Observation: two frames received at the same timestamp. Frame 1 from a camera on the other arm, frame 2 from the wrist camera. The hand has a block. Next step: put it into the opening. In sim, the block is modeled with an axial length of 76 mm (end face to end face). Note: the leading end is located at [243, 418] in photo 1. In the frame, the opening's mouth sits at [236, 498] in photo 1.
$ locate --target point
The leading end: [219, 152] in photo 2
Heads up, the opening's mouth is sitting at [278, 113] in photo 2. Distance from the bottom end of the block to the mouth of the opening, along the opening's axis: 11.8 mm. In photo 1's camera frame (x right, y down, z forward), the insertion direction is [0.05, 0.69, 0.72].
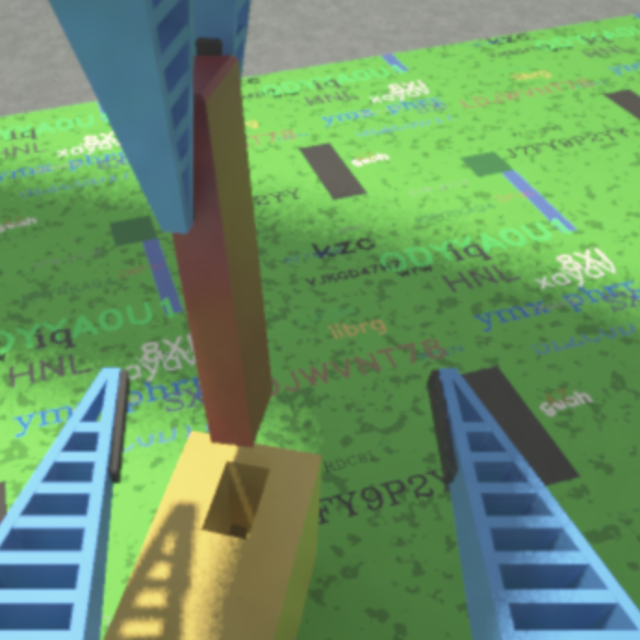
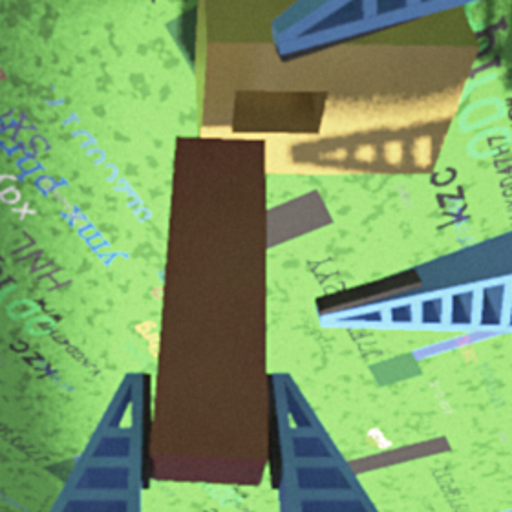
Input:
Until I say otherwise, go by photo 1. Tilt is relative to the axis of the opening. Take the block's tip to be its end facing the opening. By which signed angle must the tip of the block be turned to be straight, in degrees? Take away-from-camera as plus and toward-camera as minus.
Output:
+5°
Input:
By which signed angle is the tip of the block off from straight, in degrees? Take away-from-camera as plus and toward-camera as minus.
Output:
-5°
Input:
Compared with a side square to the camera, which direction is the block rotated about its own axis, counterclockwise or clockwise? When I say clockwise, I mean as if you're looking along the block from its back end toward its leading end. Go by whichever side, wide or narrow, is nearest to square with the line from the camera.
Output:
clockwise
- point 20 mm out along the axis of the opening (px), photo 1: [232, 440]
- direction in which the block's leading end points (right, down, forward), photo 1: [0.11, 0.75, 0.66]
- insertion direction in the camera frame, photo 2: [0.00, -0.82, 0.57]
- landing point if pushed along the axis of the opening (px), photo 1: [245, 452]
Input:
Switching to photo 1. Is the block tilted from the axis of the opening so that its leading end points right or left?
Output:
right
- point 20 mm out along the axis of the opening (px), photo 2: [286, 171]
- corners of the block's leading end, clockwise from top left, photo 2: [179, 136], [261, 139], [257, 168], [179, 164]
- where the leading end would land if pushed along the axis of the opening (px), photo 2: [217, 118]
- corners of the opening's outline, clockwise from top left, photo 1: [226, 460], [270, 468], [247, 540], [200, 530]
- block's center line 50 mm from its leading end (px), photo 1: [214, 219]
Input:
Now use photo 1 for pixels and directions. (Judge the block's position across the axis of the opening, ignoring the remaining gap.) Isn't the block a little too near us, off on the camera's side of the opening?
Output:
No
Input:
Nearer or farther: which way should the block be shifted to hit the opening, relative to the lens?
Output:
Nearer
